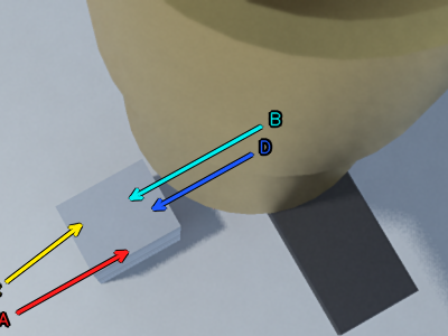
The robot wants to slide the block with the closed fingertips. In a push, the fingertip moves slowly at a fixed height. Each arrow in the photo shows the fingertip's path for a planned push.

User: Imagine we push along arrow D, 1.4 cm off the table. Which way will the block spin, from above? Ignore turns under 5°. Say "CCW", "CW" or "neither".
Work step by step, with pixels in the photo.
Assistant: The push goes from (251, 154) to (154, 208).
In the photo, it goes mostly left.
The center of mass is at (120, 224).
The push's line passes through the center of mass.
Pushing left, through the center of mass, slides it with almost no turn.
Answer: neither
